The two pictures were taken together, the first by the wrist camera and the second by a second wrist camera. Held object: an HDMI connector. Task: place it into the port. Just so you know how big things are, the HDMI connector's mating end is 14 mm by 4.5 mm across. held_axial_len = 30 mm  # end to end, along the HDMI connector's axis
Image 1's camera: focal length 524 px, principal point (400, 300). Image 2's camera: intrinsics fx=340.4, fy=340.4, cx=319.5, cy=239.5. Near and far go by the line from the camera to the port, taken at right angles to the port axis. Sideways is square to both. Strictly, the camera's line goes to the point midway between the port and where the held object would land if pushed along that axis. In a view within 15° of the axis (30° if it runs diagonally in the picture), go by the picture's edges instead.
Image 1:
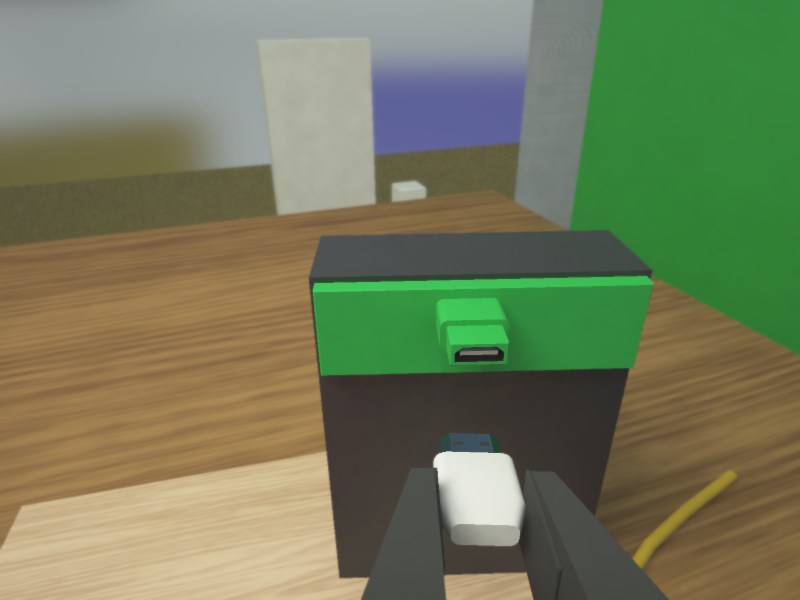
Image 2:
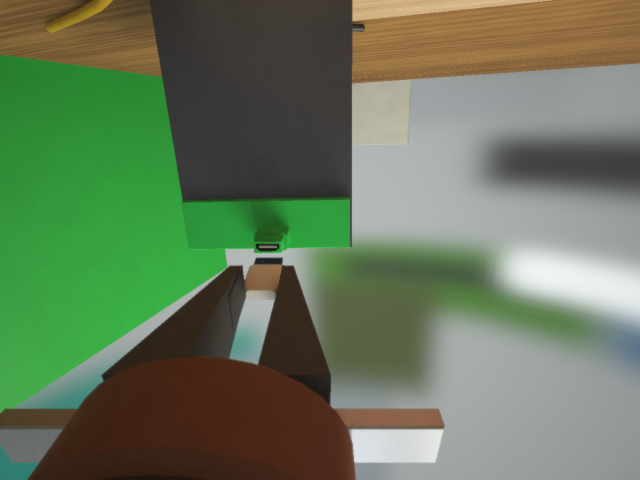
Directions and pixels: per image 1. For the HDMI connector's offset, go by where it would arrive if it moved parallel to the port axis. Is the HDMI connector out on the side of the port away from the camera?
Yes
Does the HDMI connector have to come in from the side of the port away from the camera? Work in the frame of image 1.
Yes
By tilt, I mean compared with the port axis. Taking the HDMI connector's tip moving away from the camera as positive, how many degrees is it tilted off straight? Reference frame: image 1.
8°
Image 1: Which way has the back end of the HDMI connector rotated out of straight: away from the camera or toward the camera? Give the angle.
Toward the camera, 8°
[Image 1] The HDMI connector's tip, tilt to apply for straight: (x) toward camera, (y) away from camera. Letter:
x
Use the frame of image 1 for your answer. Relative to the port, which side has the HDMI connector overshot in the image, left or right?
Left
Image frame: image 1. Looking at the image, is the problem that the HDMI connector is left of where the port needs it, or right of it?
It's left of it.
